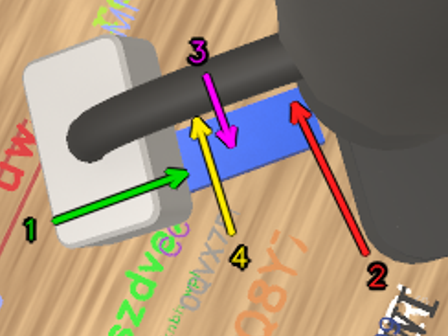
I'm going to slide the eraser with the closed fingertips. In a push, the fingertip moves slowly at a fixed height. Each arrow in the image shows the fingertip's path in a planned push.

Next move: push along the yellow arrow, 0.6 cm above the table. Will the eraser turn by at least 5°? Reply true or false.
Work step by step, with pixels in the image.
The push goes from [231, 232] to [196, 120].
In the image, it goes mostly up.
The center of mass is at [243, 140].
The push's line passes left of the center of mass.
Pushing up, left of the center of mass, turns it clockwise.
Answer: true
